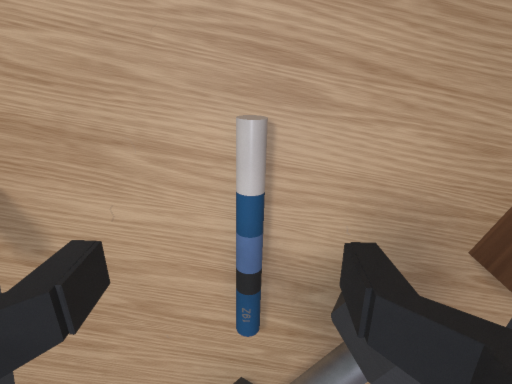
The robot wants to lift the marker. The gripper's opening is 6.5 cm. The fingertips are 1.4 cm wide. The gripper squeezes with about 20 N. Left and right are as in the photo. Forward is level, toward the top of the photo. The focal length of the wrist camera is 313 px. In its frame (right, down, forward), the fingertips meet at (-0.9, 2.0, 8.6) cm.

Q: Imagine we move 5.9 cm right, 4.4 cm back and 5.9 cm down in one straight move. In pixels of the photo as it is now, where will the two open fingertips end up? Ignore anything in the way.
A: (293, 268) and (422, 269)

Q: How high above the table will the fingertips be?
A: 3.8 cm

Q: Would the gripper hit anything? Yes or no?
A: No

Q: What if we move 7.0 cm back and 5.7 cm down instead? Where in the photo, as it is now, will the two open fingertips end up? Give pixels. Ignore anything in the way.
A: (179, 311) and (302, 312)
